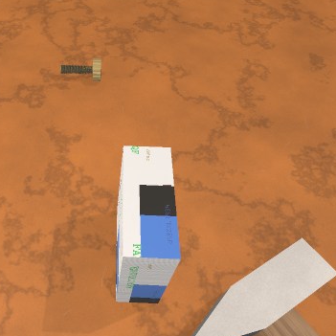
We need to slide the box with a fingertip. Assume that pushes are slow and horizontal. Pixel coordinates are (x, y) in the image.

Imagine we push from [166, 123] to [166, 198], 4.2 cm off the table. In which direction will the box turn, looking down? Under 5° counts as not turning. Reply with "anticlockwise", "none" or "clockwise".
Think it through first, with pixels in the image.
In the image, it goes mostly down.
The center of mass is at [141, 228]. Projected to the push's height, it's at [143, 222].
The push's line passes right of the center of mass.
Pushing down, right of the center of mass, turns it clockwise.
Answer: clockwise
